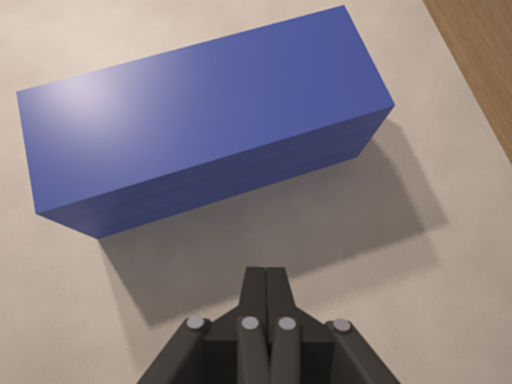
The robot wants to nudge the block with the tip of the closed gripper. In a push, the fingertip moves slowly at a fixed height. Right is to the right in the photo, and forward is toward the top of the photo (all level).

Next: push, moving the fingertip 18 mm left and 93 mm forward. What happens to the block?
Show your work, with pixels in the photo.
The push goes from [264, 292] to [223, 76].
In the photo, it goes mostly up.
The center of mass is at [212, 129]. Projected to the push's height, it's at [208, 110].
The push's line passes right of the center of mass.
Pushing up, right of the center of mass, turns it counterclockwise.
Answer: It slides, and turns counterclockwise by about 25° (seen from above).

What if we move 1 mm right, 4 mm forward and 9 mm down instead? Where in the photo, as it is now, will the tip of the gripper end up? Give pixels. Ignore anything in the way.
[267, 281]

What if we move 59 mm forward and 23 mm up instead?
[265, 118]

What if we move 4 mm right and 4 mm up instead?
[275, 292]

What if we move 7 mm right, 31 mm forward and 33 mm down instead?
[275, 228]

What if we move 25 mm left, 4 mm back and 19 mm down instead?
[203, 303]
